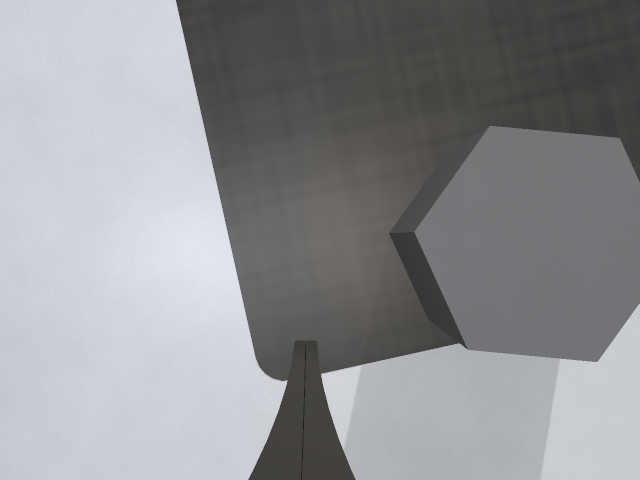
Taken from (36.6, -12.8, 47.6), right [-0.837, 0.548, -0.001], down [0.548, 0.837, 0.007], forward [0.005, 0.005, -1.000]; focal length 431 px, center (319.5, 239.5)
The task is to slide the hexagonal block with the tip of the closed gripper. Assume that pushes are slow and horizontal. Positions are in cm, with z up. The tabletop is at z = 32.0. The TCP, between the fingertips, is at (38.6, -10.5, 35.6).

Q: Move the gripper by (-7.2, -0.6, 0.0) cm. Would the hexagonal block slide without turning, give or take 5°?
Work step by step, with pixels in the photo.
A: The push goes from (306, 345) to (510, 185).
In the photo, it goes mostly right.
The center of mass is at (508, 243). Projected to the push's height, it's at (531, 243).
The push's line passes above the center of mass.
Pushing right, above the center of mass, turns it clockwise.
Answer: No.
